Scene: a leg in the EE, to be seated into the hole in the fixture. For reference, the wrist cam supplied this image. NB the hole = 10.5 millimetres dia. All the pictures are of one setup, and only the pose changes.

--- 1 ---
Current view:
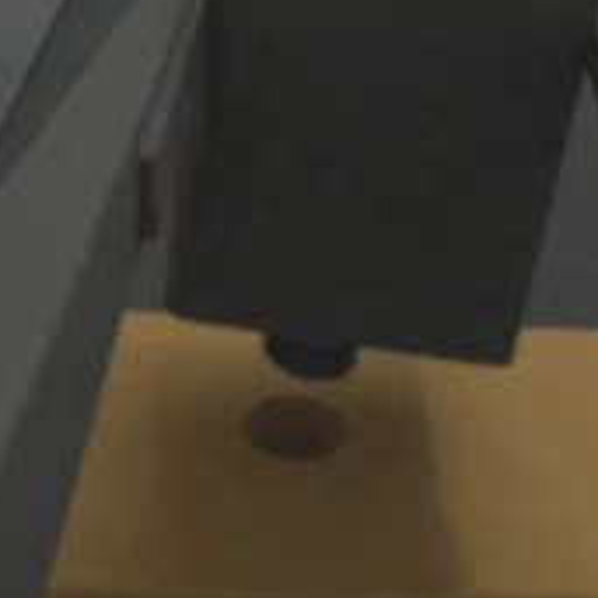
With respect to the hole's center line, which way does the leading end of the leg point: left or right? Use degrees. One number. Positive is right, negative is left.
-7
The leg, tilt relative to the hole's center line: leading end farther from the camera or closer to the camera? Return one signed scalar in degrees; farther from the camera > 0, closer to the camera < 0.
0
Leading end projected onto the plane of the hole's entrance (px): [303, 400]

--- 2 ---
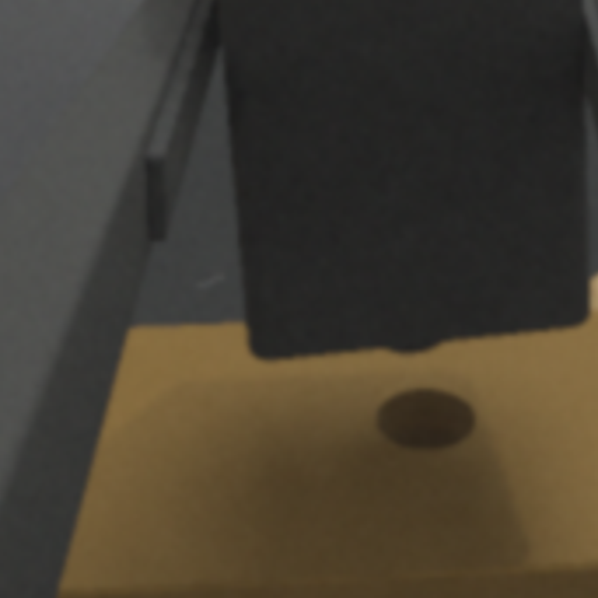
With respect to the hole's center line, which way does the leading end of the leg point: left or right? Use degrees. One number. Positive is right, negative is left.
3
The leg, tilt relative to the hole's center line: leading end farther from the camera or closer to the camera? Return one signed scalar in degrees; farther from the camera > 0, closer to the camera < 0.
10
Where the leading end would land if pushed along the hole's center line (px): [410, 399]

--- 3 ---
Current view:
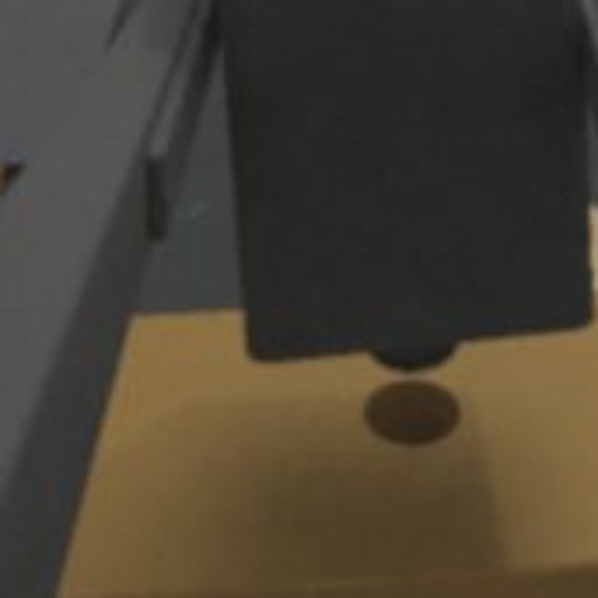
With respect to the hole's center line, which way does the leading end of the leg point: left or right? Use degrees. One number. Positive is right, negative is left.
3
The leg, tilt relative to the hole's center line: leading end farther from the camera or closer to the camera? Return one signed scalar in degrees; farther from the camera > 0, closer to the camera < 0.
0
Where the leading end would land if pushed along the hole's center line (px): [412, 435]
